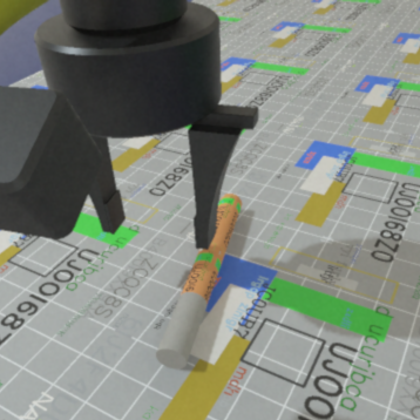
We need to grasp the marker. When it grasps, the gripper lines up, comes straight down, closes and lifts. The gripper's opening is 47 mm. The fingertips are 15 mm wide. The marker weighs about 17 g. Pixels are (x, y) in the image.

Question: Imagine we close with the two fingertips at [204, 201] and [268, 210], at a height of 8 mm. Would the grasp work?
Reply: Yes
